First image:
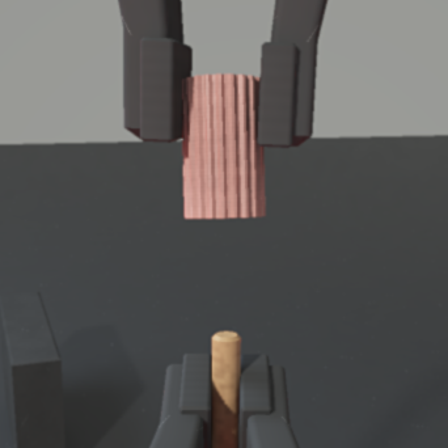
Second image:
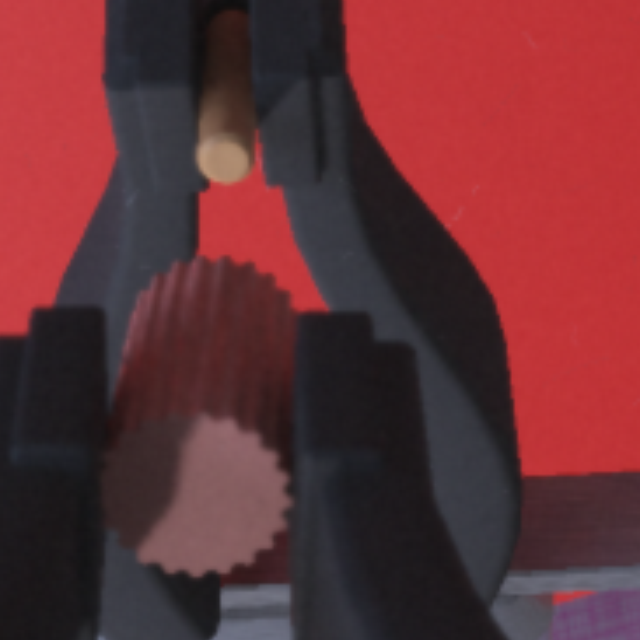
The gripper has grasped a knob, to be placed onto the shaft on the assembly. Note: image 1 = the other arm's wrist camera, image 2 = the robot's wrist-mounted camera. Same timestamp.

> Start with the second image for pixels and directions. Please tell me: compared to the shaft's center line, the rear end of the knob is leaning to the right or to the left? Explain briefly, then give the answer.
Leading end at [217, 330]
20 mm back along its center line: [197, 465]
If it were straight, that would be at [209, 484]
The difference has a component of 13.7 px to the left
At about 13.4 px/mm, that's 13.7 / 13.4 = 1.0 mm
Its rear end leans asin(1.0 / 20) = 3° that way, so its leading end points to the right
Final answer: left
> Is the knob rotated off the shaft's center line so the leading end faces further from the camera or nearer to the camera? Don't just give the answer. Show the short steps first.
If it were straight, the knob would be seen about 35° from end-on
It's seen about 30° from end-on
Its rear end leans 35 - 30 = 5° nearer to the camera, so its leading end points further from the camera
Final answer: further
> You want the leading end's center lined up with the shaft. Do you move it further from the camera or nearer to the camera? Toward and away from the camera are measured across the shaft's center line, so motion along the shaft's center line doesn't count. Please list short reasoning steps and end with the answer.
The second image: leading end at [217, 330], shaft at [226, 161]
The first image: leading end at [225, 216], shaft at [226, 334]
Let g be the gap along the axis, d the offset away from the second image's camera, and s the offset to the right in the second image
s ≈ -0.1 mm
In the second image it looks 14.1 mm out along the axis: 0.5 g + 0.86 d = 14.1
In the first image it looks 21.1 mm out along the axis: 0.96 g - 0.27 d - 0.03 s = 21.1
Solving: g = 22.9 mm, d = 3.1 mm
Final answer: nearer
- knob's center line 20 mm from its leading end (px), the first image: [222, 103]
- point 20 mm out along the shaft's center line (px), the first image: [227, 229]
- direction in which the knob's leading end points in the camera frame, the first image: [0.02, 0.99, 0.11]
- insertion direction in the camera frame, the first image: [-0.02, 0.98, 0.20]
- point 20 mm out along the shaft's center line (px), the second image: [221, 281]
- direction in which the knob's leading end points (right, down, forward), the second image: [0.06, -0.42, 0.90]
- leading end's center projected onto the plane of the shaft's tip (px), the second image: [223, 189]
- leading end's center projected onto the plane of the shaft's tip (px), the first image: [223, 338]
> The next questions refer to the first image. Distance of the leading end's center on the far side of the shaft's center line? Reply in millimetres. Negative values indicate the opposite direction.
-3.0
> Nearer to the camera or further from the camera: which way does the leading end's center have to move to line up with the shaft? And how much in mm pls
further, 3.0 mm
